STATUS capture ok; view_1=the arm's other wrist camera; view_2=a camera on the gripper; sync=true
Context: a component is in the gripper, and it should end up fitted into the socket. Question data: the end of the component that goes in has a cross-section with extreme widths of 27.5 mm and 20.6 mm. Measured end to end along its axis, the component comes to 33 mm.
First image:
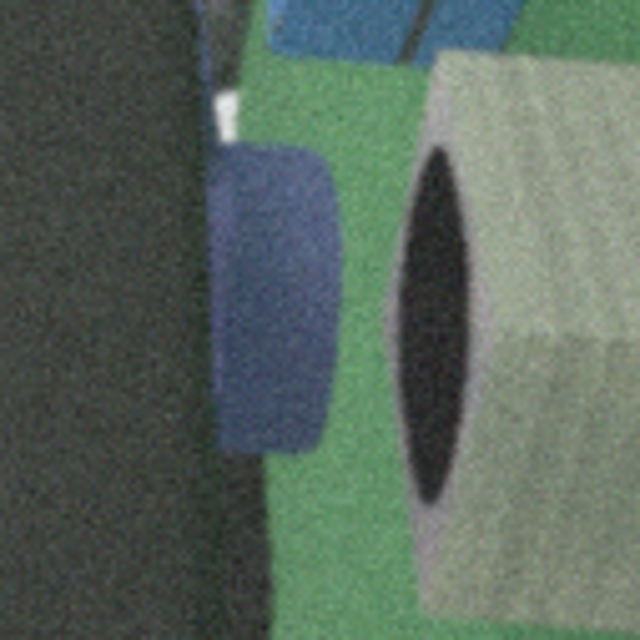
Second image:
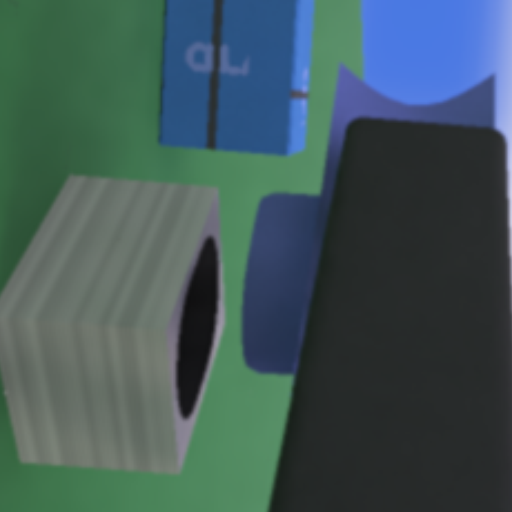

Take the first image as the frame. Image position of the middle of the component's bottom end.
(317, 299)
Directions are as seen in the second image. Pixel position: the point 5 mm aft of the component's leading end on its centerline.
(291, 282)
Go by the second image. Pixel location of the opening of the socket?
(199, 325)
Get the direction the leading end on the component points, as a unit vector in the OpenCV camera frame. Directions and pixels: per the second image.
[-1.00, -0.06, -0.01]
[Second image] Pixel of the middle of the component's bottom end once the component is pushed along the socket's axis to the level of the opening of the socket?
(207, 276)
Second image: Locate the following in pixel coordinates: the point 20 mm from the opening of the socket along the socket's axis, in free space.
(340, 336)
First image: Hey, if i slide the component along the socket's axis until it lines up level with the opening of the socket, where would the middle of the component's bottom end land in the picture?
(412, 306)
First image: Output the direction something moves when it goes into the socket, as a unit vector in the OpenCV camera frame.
[1.00, 0.08, 0.02]
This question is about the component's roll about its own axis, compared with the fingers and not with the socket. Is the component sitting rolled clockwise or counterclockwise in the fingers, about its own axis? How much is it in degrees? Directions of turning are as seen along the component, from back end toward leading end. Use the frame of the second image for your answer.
Counterclockwise, 16°
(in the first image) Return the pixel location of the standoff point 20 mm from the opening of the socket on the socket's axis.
(154, 299)
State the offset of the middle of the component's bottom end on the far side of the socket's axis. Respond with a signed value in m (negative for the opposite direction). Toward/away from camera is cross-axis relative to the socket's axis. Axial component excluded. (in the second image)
0.0026
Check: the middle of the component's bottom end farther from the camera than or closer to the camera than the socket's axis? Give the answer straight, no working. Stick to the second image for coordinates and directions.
Farther
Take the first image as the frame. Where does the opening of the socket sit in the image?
(431, 322)
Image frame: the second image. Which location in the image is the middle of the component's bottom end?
(257, 280)
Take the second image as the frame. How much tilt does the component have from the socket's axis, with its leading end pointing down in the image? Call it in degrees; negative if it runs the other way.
1
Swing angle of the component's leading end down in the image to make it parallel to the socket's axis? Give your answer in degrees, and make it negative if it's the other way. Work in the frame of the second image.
-1
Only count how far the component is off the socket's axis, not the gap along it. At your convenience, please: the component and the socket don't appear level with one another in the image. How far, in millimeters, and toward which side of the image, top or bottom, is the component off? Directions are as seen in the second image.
Toward the top, 7.1 mm
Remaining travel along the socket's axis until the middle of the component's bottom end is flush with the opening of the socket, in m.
0.0072 m
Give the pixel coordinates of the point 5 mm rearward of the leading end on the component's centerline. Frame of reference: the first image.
(251, 294)
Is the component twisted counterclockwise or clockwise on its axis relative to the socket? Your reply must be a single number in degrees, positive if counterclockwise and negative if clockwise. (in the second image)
16
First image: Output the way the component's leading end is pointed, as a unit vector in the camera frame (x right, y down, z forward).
[1.00, 0.07, 0.01]
